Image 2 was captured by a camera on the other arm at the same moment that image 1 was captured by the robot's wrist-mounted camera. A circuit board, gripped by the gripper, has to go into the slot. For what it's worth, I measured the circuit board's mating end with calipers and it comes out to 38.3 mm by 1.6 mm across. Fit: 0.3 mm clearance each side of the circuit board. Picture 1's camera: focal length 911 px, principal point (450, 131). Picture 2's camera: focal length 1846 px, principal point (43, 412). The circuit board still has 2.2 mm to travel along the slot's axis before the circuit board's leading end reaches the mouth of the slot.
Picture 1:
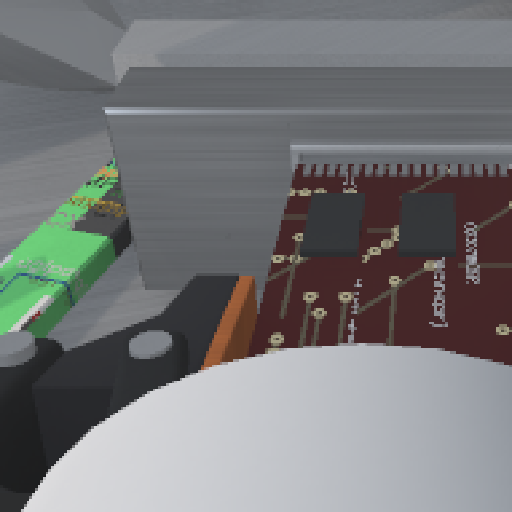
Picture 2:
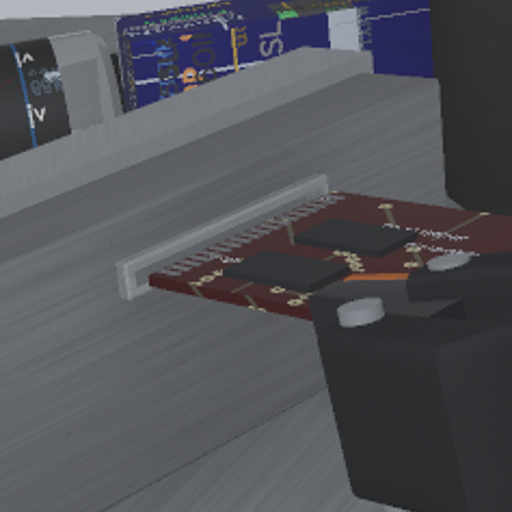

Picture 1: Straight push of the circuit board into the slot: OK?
Yes. It's lined up and straight, so slide it straight in.
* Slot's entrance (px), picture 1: (415, 159)
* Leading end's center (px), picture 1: (412, 166)
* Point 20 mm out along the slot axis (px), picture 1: (410, 233)
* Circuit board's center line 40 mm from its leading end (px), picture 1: (401, 340)
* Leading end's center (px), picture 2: (244, 236)
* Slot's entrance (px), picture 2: (233, 235)
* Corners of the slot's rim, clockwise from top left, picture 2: (134, 271), (322, 186), (324, 201), (136, 287)
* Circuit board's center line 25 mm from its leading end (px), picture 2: (390, 262)
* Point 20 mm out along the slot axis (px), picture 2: (347, 254)
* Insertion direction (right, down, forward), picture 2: [-0.67, -0.20, 0.72]
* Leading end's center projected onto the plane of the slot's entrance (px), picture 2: (232, 234)
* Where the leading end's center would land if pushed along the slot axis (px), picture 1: (413, 159)
